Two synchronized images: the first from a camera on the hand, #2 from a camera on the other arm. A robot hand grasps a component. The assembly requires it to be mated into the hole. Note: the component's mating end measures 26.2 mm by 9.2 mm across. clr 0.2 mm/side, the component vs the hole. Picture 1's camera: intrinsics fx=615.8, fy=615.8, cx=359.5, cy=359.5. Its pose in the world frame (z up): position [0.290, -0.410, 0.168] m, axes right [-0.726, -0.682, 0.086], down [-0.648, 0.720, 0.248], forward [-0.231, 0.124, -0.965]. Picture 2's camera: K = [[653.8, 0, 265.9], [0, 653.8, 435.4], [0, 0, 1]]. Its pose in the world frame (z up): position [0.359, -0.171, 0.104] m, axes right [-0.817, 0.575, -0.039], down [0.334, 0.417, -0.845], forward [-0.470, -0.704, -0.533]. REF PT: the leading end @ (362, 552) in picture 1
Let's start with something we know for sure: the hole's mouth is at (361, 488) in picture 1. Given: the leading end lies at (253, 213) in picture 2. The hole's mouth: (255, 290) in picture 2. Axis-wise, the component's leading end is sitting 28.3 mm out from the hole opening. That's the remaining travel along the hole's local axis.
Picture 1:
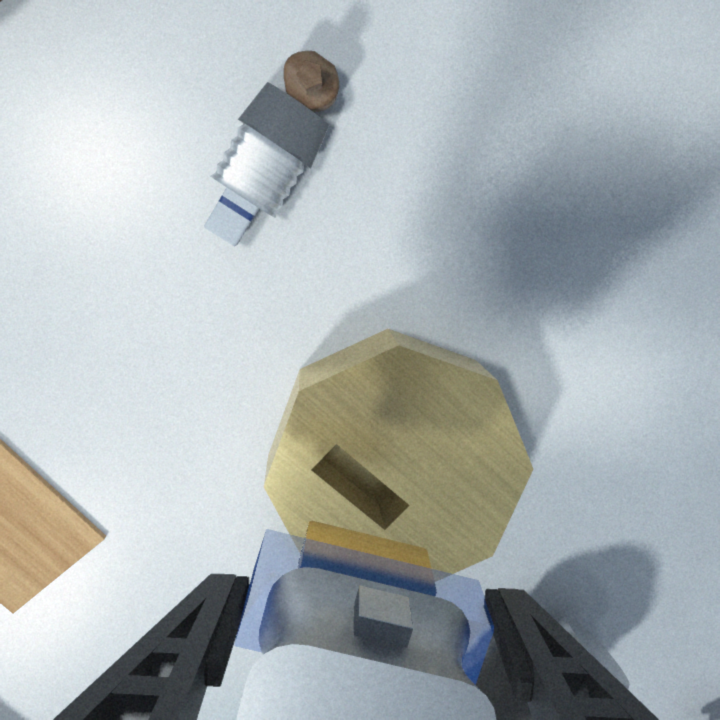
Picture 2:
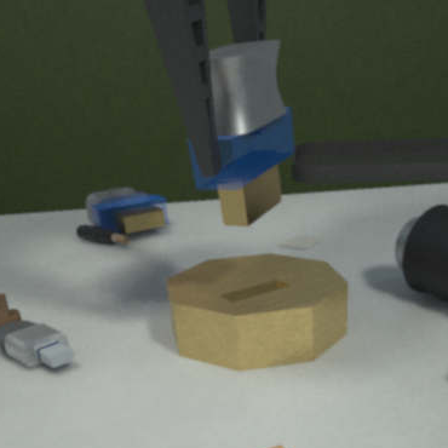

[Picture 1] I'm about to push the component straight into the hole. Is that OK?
Not yet. Swing the component's rear end 4° right and 4° away from the camera, pivoting on its leading end. Twist it 28° clockwise, as seen from its rear end. Shift the component 2 mm right and 1 mm towards the camera. Then slide it straight in.
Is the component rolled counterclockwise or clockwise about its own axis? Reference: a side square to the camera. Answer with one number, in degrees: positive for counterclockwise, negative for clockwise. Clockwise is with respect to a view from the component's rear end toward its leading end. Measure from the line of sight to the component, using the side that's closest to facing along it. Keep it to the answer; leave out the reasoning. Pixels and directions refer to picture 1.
-16
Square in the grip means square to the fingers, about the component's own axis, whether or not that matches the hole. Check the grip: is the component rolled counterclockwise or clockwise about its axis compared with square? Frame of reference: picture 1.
Clockwise
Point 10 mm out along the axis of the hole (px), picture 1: (364, 506)
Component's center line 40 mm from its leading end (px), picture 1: (365, 681)
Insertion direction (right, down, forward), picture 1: [-0.09, -0.25, 0.97]
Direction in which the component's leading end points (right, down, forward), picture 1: [0.00, -0.19, 0.98]
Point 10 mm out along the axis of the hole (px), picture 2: (254, 263)
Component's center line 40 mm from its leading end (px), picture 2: (237, 83)
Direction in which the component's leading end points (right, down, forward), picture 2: [0.12, 0.80, 0.59]
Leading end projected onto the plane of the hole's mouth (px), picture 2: (257, 292)
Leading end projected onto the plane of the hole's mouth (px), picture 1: (353, 492)
